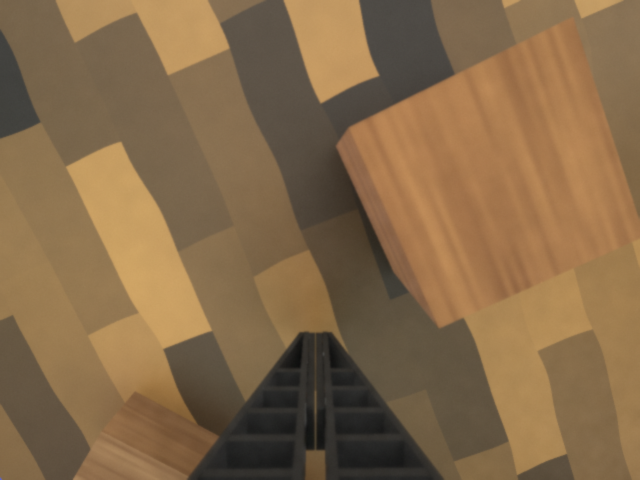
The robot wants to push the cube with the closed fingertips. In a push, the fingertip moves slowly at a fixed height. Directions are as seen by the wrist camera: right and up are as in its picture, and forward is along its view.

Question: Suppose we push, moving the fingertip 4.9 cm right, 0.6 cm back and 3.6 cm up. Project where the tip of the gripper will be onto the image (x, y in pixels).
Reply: [465, 241]

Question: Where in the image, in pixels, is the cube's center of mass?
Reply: [457, 181]

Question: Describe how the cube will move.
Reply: It slides, and turns counterclockwise by about 35° (seen from above).

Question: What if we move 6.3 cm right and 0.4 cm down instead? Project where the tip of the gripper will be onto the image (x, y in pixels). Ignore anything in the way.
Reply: [498, 360]

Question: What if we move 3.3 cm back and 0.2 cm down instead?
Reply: [314, 393]

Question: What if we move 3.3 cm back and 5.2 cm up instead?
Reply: [314, 181]
